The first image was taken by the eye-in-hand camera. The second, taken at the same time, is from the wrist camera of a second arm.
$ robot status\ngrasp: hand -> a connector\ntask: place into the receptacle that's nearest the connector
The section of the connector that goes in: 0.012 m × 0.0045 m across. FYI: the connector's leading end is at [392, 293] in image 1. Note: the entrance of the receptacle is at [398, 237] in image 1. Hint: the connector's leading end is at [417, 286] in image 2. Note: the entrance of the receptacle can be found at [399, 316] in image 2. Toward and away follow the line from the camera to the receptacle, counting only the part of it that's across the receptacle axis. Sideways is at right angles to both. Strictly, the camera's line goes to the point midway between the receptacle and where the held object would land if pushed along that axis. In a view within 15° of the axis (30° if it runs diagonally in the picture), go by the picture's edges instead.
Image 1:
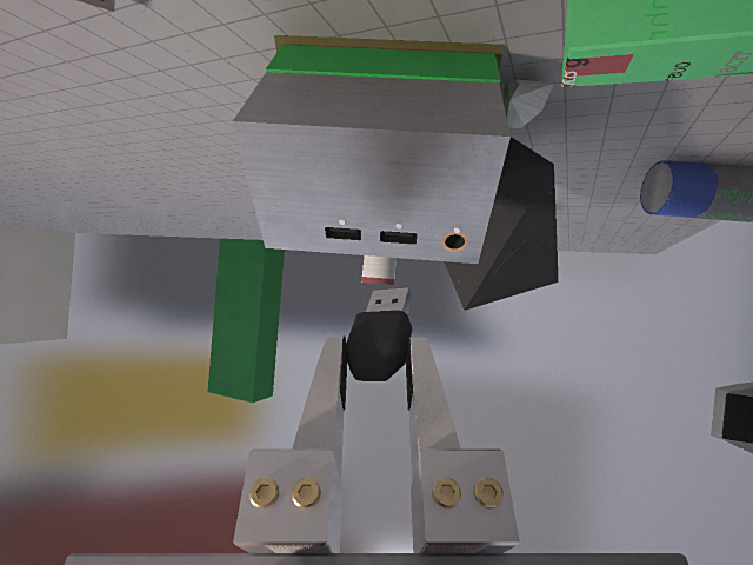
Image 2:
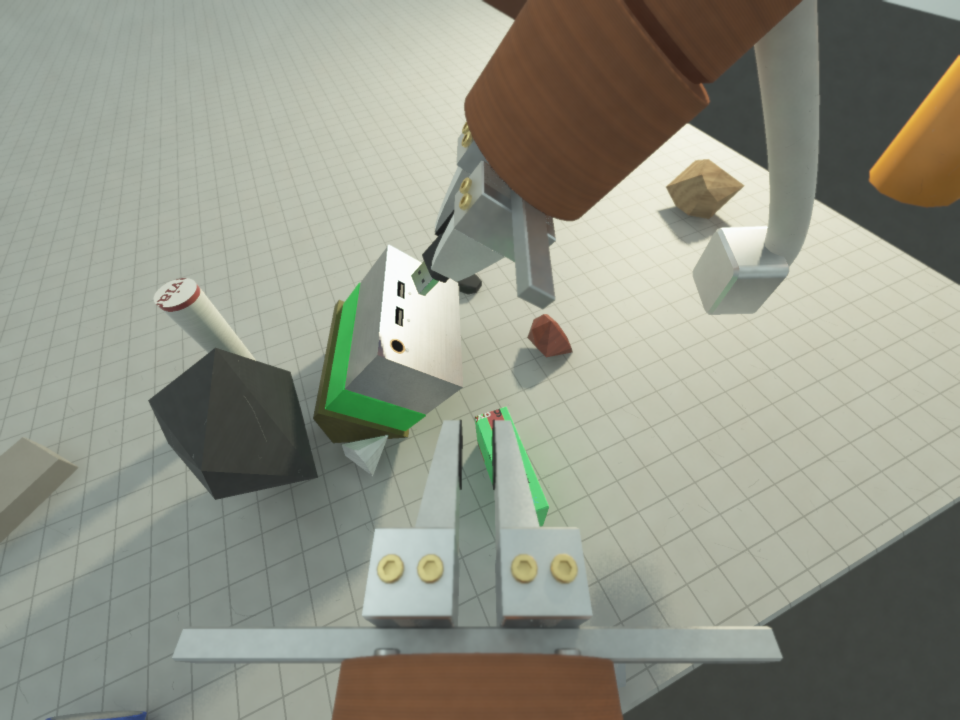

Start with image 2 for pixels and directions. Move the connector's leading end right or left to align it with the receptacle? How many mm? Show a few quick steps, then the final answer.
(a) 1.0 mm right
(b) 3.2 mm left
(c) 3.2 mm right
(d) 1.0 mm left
Leading end at [417, 286], receptacle at [399, 316]
Gap along the axis ≈ 22.7 mm
Pushed straight in, it lands at [393, 313]
Its miss has a component of 6.5 px left
Scale that way ≈ 2.03 px/mm
Offset = 6.5 / 2.03 = 3.2 mm
So: c
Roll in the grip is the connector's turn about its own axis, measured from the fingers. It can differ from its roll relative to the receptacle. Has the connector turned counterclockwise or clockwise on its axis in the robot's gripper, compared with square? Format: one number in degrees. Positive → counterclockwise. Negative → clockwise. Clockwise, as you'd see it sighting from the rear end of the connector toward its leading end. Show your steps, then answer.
Across its leading end, its midline runs from [413, 276] to [421, 295]
Square in the fingers, that would run from [416, 278] to [418, 294]
So it's rolled about 18° counterclockwise
So: 18
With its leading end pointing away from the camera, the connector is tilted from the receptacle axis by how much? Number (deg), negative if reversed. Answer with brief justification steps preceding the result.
If it were straight, the connector would be seen about 54° from end-on
It's seen about 62° from end-on
Its rear end leans 62 - 54 = 8° away from the camera, so its leading end points towards the camera
So: -8
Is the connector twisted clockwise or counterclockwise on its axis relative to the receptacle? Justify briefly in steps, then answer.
Across its leading end, its midline runs from [413, 276] to [421, 295]
Matched to the receptacle, that would run from [416, 278] to [418, 294]
So it's rolled about 19° counterclockwise
So: Counterclockwise
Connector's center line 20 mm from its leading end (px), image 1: [378, 342]
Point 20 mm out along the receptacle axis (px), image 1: [394, 280]
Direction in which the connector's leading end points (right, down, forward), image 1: [0.23, -0.67, 0.71]
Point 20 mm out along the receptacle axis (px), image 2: [420, 292]
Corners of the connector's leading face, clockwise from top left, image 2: [410, 275], [417, 278], [425, 296], [417, 294]
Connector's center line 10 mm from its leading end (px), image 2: [430, 271]
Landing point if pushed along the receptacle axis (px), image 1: [397, 245]
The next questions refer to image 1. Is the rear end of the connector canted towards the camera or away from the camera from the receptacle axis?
Towards
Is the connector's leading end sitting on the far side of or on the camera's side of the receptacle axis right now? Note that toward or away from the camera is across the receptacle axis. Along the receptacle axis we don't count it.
Far side
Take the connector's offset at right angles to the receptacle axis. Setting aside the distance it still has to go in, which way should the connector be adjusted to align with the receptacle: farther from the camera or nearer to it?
Nearer
